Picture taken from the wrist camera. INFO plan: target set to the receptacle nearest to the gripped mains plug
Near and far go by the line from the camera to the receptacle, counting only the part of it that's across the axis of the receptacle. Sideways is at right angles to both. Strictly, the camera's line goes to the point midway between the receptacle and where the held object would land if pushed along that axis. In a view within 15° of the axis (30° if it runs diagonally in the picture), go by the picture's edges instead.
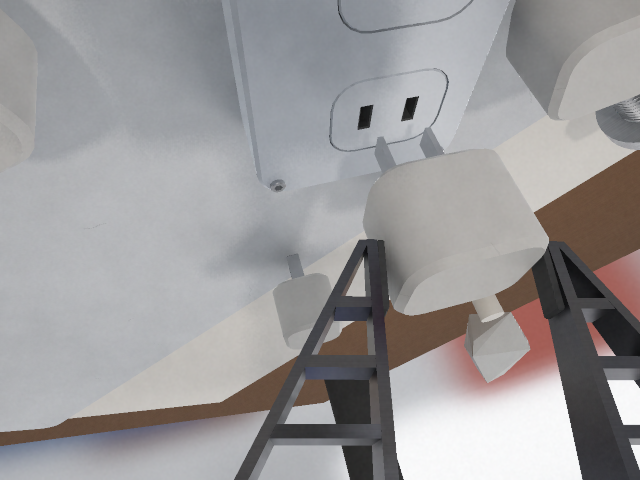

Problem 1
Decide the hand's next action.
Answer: It's lined up and straight, so guide it straight in.
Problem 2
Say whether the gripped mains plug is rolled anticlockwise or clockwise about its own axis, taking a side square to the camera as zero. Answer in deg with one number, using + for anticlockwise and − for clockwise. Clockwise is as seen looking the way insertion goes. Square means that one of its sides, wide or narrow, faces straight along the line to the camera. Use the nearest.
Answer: -27
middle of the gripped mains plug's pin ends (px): (401, 139)
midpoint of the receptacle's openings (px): (387, 113)
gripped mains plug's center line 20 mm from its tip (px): (431, 201)
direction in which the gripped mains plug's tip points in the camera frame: [-0.27, -0.84, 0.47]
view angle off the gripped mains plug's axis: 54 deg
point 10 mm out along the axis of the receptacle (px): (400, 140)
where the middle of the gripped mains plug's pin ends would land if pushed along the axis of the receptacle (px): (388, 113)
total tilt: 0 deg
